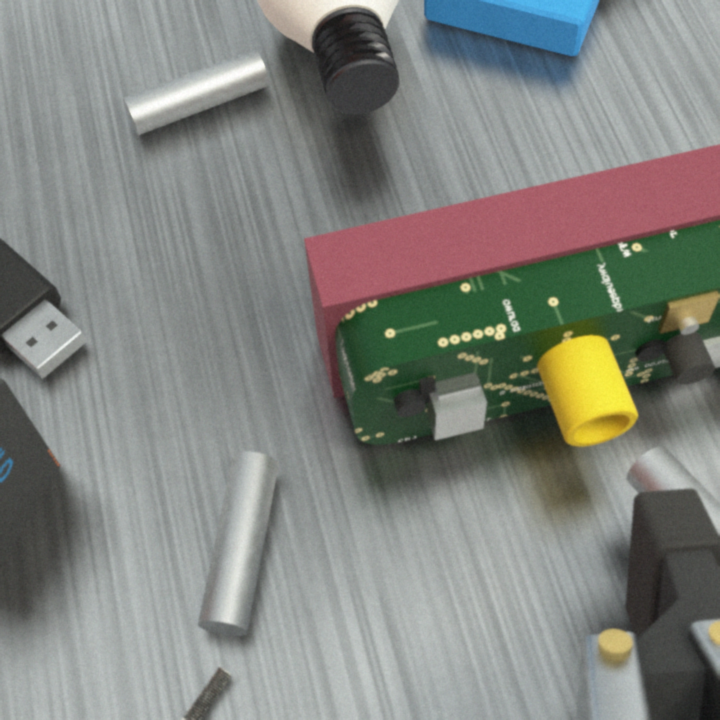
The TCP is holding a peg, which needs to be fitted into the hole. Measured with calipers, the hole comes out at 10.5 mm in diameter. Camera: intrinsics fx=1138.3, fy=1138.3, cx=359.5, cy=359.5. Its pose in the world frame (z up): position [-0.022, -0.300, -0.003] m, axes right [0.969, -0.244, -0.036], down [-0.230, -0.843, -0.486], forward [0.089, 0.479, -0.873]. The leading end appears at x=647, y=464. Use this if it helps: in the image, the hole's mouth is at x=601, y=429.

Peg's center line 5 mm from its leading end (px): x=665, y=484
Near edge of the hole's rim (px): x=597, y=418
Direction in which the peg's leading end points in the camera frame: [-0.50, -0.64, 0.59]

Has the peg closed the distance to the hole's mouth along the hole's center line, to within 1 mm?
No
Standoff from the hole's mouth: 8 mm
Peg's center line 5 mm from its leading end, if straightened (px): x=657, y=490
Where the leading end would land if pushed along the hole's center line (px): x=630, y=424
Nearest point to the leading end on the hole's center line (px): x=618, y=470

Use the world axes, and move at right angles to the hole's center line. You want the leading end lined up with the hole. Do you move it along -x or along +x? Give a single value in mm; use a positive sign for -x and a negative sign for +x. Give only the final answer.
6

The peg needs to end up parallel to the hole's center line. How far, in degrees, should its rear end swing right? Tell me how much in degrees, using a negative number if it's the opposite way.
-19.3

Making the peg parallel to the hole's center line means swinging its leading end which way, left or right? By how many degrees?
19.3° right

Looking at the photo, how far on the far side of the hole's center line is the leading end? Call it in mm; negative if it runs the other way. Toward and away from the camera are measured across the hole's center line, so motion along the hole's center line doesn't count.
3

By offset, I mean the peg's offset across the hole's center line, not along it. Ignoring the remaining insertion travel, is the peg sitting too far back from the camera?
Yes.

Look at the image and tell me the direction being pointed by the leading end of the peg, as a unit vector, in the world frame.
[-0.29, 0.94, -0.19]

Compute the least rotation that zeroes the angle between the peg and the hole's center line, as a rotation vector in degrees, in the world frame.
[11, 0, -17]

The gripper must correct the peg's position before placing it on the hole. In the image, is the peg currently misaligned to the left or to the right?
To the right

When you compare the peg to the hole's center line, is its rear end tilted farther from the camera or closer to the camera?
Closer

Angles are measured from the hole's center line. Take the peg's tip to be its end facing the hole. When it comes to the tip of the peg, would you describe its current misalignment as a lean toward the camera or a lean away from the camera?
Away
